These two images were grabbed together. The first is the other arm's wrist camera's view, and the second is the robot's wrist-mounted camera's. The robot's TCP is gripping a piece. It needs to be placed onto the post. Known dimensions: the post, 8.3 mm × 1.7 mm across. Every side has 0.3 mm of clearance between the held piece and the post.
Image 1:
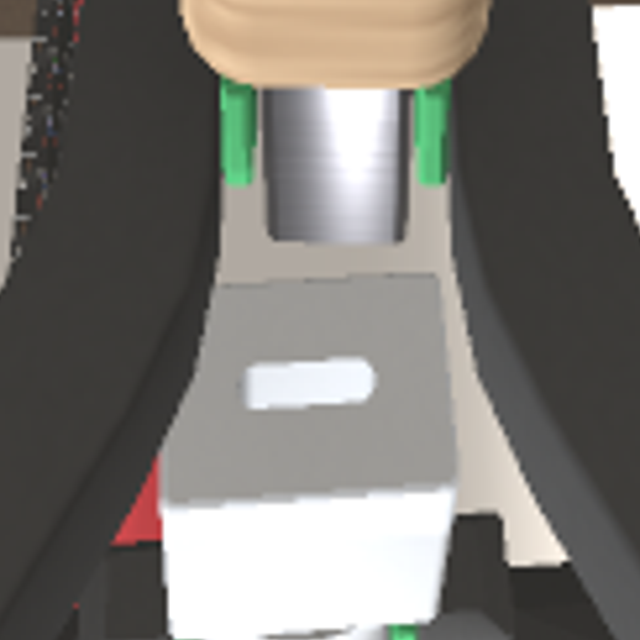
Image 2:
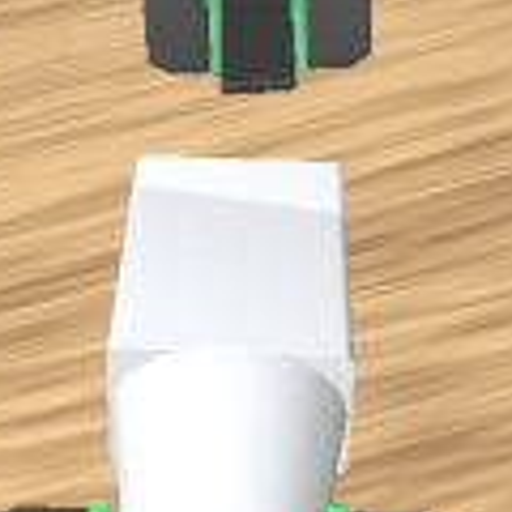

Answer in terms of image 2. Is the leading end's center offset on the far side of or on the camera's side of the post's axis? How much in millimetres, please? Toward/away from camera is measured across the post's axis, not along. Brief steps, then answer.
Image 2: leading end at (238, 210), post at (258, 88)
Image 1: leading end at (306, 383), post at (336, 230)
Let g be the gap along the axis, d the offset away from image 2's camera, and s the offset to the right in image 2
s ≈ -2.1 mm
In image 2 it looks 11.1 mm out along the axis: 0.57 g + 0.82 d + 0.01 s = 11.1
In image 1 it looks 8.3 mm out along the axis: 0.39 g - 0.92 d - 0.03 s = 8.3
Solving: g = 20.1 mm, d = -0.4 mm
Answer: 0.4 mm to the camera's side

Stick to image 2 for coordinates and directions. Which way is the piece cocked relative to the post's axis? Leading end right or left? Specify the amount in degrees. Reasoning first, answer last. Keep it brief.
Leading end at (238, 210)
30 mm back along its center line: (226, 473)
If it were straight, that would be at (238, 474)
The difference has a component of 12.0 px left
At about 13.53 px/mm, that's 12.0 / 13.53 = 0.9 mm
Its rear end leans asin(0.9 / 30) = 2° that way, so its leading end points right
Answer: 2 degrees right

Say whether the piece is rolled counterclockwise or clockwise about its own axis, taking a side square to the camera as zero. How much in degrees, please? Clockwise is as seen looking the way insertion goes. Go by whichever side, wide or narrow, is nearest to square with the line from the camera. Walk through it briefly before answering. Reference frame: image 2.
Across its leading end, its midline runs from (137, 206) to (340, 214)
Square to the camera, that would run from (137, 205) to (340, 216)
So it's rolled about 1° counterclockwise
Answer: 1 degree counterclockwise

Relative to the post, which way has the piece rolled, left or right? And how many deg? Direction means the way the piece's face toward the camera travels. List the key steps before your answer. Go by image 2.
Across its leading end, its midline runs from (137, 206) to (340, 214)
Matched to the post, that would run from (137, 214) to (340, 207)
So it's rolled about 5° right
Answer: 5 degrees right
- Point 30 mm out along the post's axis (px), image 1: (338, 433)
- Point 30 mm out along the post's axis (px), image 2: (262, 286)
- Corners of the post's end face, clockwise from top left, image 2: (223, 87), (292, 83), (292, 90), (224, 94)
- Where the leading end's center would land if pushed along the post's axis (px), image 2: (238, 85)
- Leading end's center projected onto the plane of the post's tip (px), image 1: (301, 239)
